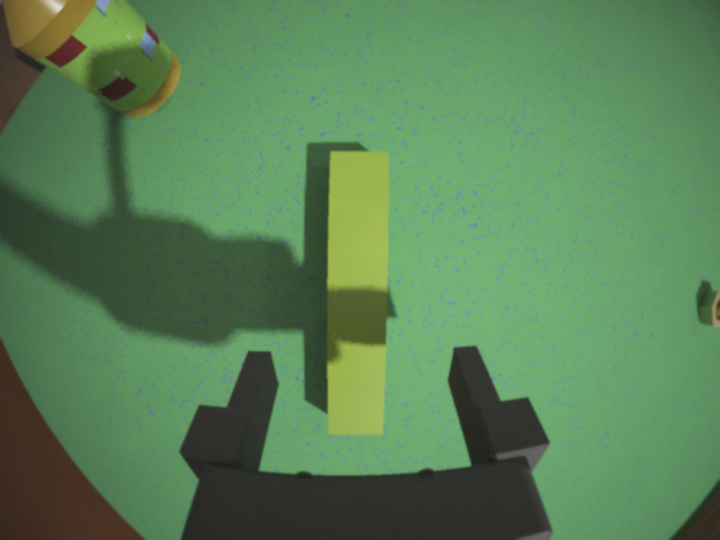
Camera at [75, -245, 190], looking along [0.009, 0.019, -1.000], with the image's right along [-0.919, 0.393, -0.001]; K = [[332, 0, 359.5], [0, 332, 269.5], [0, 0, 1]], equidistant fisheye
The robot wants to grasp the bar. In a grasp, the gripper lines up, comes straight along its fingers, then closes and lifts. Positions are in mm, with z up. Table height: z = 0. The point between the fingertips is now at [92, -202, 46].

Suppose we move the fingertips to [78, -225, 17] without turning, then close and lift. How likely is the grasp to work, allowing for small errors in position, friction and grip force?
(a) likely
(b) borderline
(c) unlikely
a

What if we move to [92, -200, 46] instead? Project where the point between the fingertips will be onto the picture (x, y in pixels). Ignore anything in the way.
[364, 369]

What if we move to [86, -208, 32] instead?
[369, 342]

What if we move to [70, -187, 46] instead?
[419, 374]
